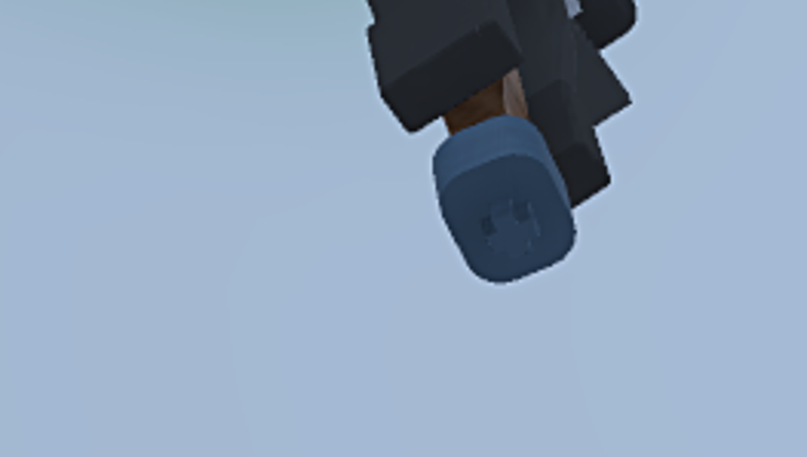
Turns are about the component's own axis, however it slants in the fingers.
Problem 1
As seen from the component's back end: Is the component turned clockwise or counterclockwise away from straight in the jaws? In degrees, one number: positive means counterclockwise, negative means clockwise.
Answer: 10
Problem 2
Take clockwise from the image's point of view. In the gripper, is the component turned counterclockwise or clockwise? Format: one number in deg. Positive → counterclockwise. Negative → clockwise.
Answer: -10
